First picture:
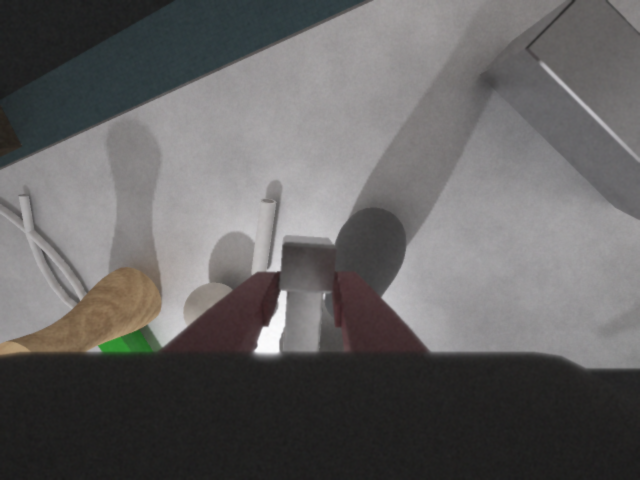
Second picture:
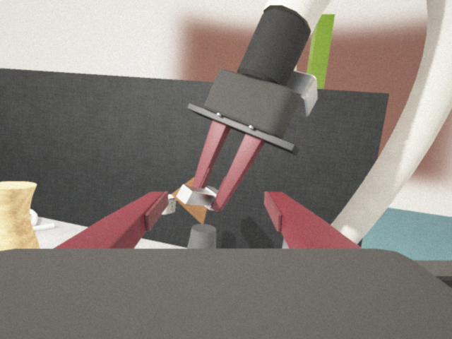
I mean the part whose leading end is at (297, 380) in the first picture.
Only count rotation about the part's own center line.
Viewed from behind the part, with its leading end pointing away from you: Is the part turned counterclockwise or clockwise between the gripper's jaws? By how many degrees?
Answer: Counterclockwise, 5 degrees
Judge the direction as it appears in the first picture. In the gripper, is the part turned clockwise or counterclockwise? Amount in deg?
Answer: Counterclockwise, 5 degrees
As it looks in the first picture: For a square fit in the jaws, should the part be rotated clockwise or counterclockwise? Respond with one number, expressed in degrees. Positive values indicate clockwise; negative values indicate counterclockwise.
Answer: 5
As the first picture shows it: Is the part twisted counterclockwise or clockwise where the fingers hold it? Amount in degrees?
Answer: Counterclockwise, 5 degrees
